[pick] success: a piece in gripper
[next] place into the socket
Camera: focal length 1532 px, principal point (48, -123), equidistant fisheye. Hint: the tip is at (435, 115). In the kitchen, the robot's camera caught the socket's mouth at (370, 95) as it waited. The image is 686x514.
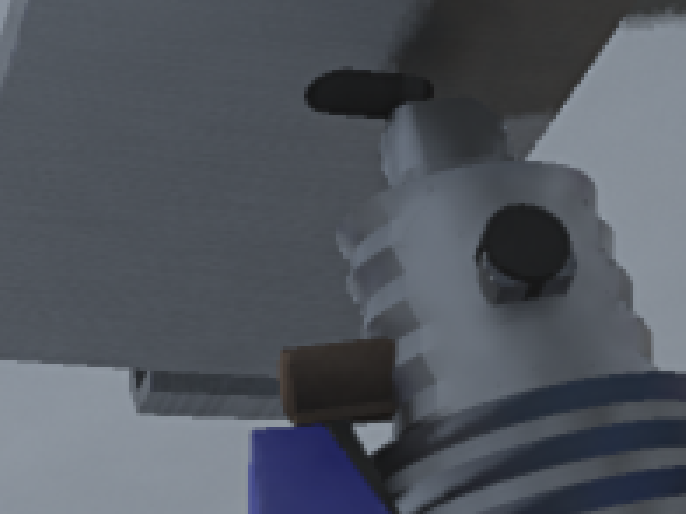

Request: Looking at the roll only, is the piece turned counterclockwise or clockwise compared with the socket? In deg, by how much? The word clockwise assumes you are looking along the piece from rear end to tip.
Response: Counterclockwise, 12°
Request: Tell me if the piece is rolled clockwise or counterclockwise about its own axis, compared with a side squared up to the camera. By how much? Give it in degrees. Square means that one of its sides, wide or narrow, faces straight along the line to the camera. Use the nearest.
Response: Clockwise, 22°
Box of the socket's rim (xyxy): [305, 68, 433, 119]
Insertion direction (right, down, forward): [-0.03, -0.69, 0.73]
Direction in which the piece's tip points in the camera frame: [-0.10, -0.66, 0.74]
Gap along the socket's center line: 4.4 mm
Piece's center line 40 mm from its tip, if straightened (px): (506, 431)
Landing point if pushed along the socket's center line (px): (427, 85)
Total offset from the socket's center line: 6.8 mm
